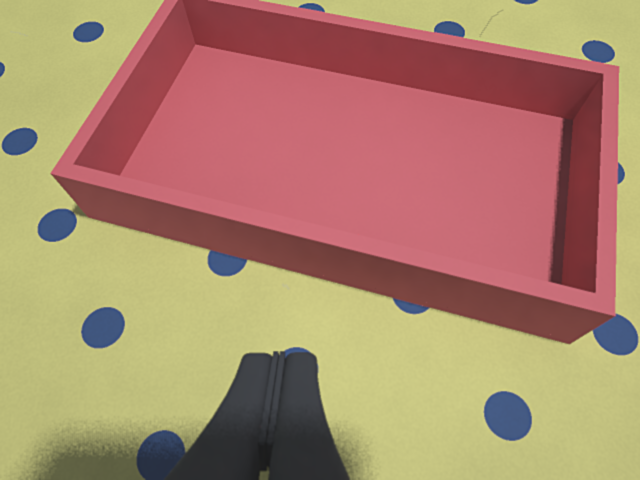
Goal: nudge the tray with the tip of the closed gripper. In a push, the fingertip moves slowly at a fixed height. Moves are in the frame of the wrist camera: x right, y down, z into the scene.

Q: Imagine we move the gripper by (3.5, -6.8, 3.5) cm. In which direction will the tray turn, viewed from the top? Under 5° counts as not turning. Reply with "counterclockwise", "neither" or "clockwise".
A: counterclockwise

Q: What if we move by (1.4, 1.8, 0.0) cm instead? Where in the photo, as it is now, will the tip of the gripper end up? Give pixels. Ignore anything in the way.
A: (347, 446)
